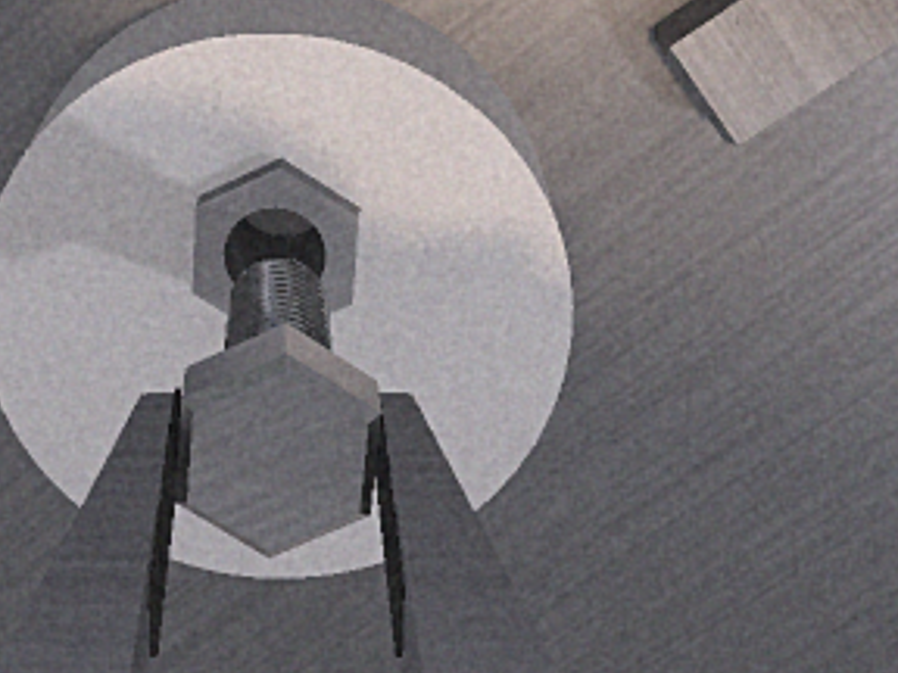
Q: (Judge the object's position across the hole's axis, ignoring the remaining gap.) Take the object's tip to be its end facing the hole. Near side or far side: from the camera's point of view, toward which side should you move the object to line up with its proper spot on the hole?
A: Near side

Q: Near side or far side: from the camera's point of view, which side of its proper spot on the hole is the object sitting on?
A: Far side

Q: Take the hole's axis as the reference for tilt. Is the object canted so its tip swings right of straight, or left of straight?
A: Left

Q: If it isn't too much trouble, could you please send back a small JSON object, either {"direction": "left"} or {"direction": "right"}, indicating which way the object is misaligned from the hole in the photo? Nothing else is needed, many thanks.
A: {"direction": "right"}

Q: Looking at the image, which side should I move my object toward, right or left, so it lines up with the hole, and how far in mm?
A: Left, 1.2 mm

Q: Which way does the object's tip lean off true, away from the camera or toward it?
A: Away

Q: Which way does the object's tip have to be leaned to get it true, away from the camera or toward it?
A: Toward
